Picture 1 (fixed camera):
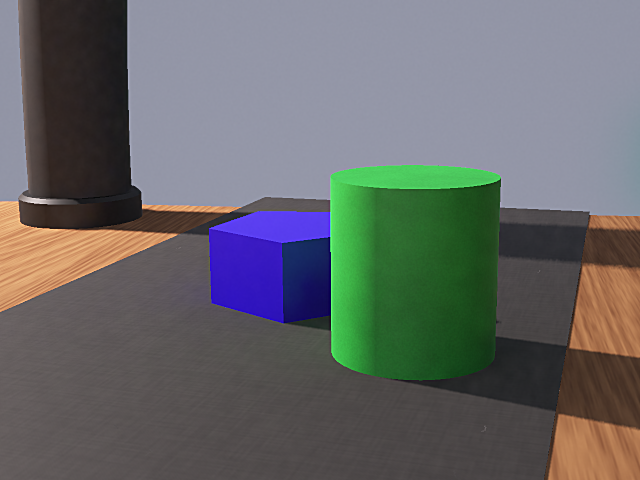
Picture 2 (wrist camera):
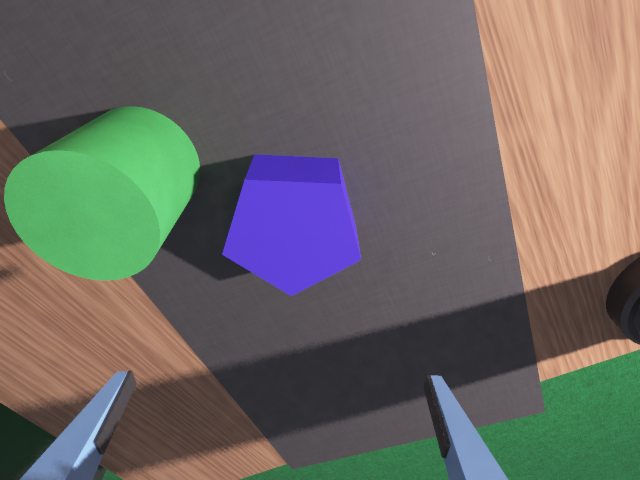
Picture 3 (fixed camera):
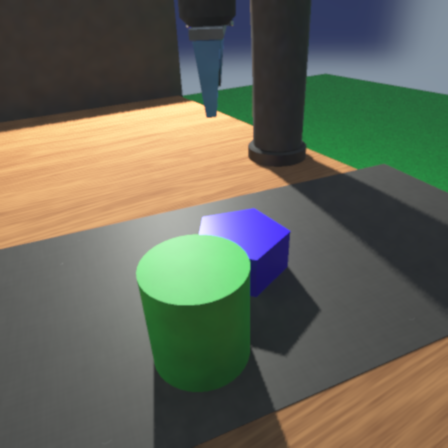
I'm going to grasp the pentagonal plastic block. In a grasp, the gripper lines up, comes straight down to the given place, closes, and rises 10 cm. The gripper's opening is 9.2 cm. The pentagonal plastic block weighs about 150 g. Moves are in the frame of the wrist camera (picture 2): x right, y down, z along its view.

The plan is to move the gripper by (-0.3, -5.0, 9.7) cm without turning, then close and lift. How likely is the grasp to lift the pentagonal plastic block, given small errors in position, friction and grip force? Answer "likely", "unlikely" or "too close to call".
unlikely

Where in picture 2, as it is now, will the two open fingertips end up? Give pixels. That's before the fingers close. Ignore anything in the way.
(210, 227) and (374, 230)
